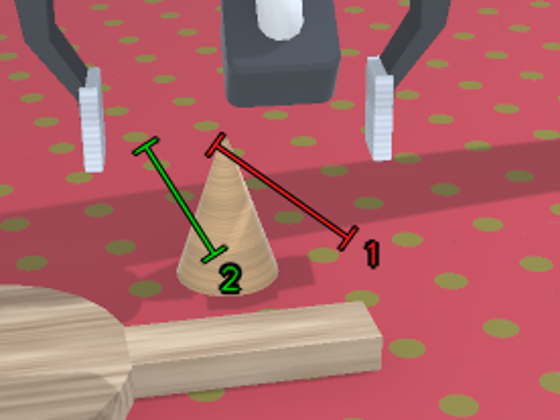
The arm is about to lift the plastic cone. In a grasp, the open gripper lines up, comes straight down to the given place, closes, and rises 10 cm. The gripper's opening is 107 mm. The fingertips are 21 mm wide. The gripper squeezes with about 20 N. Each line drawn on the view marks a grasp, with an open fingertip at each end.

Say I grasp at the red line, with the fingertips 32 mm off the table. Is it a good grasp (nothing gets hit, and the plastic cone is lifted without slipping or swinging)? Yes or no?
No
